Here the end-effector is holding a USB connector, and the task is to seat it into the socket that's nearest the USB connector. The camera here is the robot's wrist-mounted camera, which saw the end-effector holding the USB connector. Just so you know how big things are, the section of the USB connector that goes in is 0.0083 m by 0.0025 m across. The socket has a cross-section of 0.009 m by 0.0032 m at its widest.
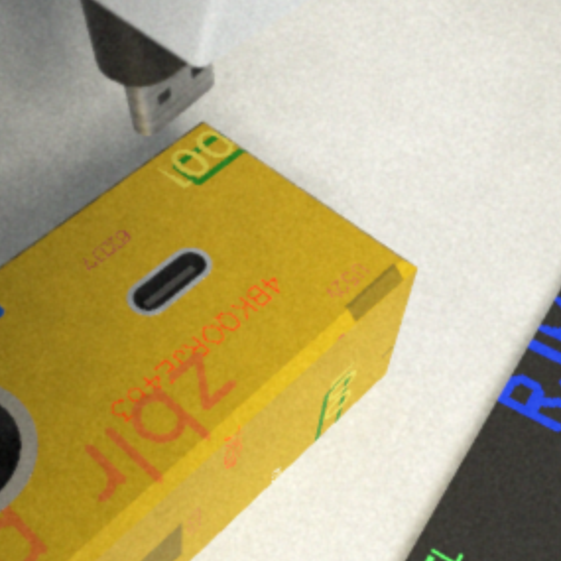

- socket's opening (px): (169,281)
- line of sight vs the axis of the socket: 37°
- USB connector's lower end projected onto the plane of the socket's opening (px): (175,283)
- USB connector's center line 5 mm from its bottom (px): (166,60)

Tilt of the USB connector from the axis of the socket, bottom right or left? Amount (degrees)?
7° right

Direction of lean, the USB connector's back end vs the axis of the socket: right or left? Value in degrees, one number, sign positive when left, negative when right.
7
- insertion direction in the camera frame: [0.05, 0.63, 0.78]
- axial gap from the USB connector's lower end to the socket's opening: 24.1 mm
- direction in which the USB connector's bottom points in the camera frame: [0.17, 0.58, 0.79]
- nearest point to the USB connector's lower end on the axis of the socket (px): (168,102)
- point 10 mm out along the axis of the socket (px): (169,215)
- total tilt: 7°
